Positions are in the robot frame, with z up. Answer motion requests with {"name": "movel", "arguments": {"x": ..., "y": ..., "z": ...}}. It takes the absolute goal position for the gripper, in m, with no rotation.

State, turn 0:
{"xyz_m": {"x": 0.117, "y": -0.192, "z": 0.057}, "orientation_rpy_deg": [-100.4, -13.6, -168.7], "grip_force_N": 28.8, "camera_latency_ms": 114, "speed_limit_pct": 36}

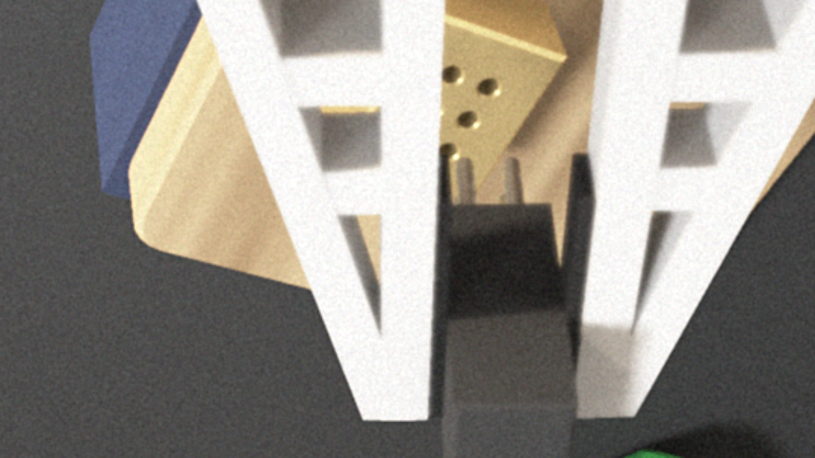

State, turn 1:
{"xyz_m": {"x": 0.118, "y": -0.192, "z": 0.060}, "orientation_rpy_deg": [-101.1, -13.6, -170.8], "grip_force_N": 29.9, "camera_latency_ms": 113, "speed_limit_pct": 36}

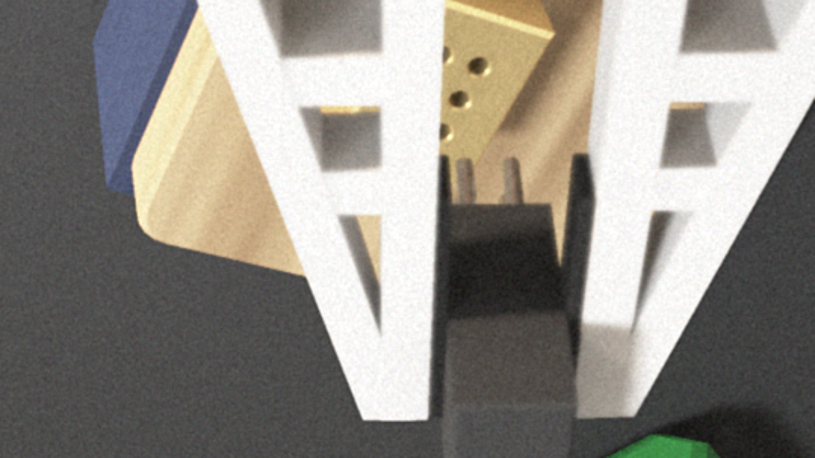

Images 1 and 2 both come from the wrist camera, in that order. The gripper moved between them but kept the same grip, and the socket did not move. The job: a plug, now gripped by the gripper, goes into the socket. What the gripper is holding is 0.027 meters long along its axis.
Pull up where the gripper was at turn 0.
{"x": 0.117, "y": -0.192, "z": 0.057}
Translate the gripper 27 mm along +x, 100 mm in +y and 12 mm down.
{"name": "movel", "arguments": {"x": 0.145, "y": -0.092, "z": 0.048}}
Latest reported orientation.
[-101.1, -13.6, -170.8]
